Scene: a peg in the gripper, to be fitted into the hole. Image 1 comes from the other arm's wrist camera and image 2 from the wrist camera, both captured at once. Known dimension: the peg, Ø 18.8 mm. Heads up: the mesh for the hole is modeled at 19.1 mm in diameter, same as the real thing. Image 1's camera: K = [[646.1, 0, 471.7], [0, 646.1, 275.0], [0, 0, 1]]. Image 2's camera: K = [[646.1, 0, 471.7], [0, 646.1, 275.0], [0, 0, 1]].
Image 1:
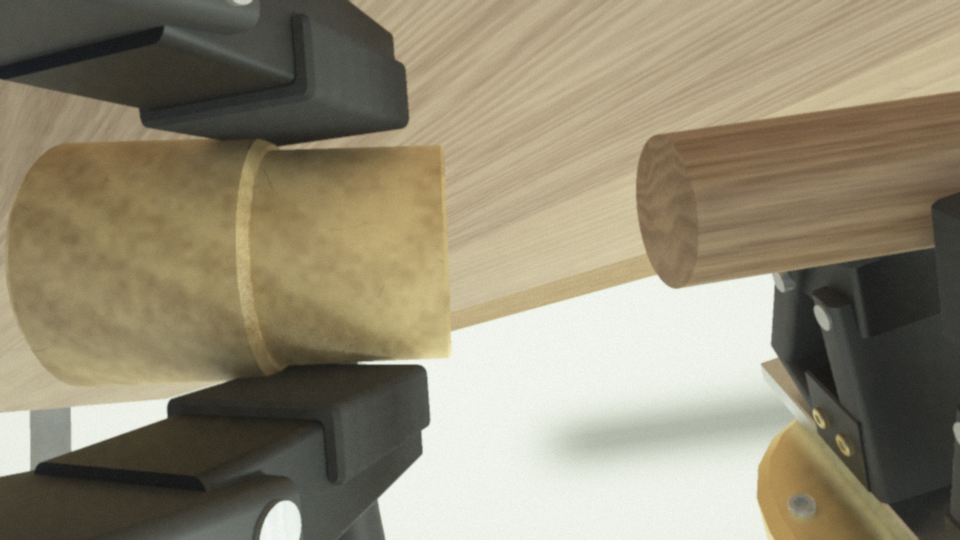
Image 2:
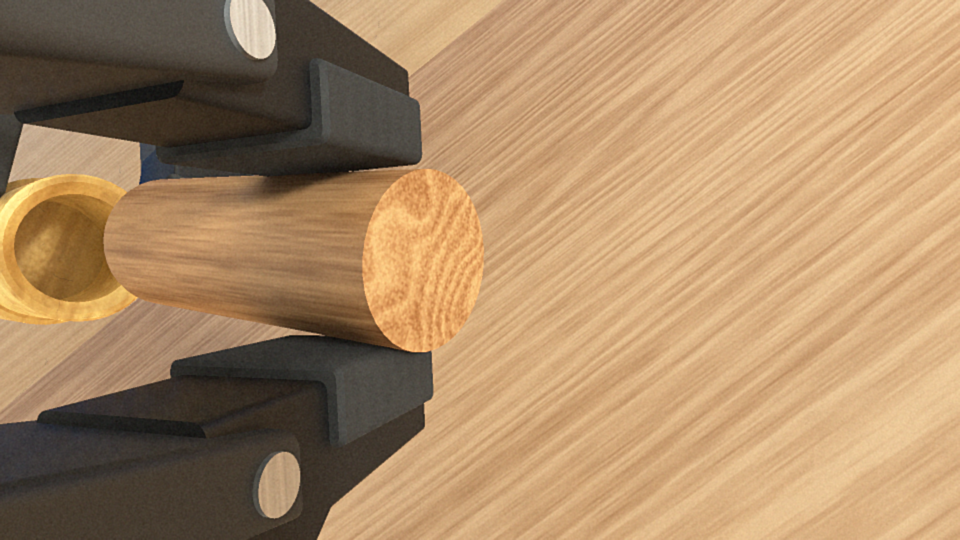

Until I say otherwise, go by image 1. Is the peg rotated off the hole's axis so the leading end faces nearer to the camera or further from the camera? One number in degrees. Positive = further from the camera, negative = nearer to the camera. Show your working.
Leading end at (663, 212)
30 mm back along its center line: (895, 177)
If it were straight, that would be at (904, 204)
The difference has a component of 7.1 px further from the camera
At about 5.7 px/mm, that's 7.1 / 5.7 = 1.2 mm
Its rear end leans asin(1.2 / 30) = 2° that way, so its leading end points nearer to the camera
Answer: -2

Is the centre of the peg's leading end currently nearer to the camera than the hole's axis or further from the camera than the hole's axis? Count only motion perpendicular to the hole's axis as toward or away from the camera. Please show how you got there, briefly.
Image 1: leading end at (663, 212), hole at (447, 252)
Image 2: leading end at (169, 242), hole at (82, 247)
Let g be the gap along the axis, d the offset away from image 1's camera, and s the offset downward in image 1
s ≈ -3.9 mm
In image 1 it looks 26.4 mm out along the axis: 1.0 g = 26.4
In image 2 it looks 0.5 mm across the axis (down is positive): 0.9 d - 0.43 s = 0.5
Solving: g = 26.4 mm, d = -1.3 mm
Answer: nearer

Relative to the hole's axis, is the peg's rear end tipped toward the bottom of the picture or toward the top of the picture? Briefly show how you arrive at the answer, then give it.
Leading end at (663, 212)
30 mm back along its center line: (895, 177)
If it were straight, that would be at (904, 204)
The difference has a component of 28.1 px toward the top of the picture
At about 8.11 px/mm, that's 28.1 / 8.11 = 3.5 mm
Its rear end leans asin(3.5 / 30) = 7° that way, so its leading end points toward the bottom of the picture
Answer: up
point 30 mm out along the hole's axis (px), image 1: (690, 243)
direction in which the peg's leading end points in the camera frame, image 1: [-0.98, 0.16, -0.08]
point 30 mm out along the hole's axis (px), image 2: (150, 240)
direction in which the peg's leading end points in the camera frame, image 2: [-0.80, -0.07, 0.60]
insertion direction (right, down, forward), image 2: [-0.73, 0.00, 0.68]
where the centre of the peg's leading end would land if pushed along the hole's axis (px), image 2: (107, 248)
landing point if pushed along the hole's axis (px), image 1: (446, 220)
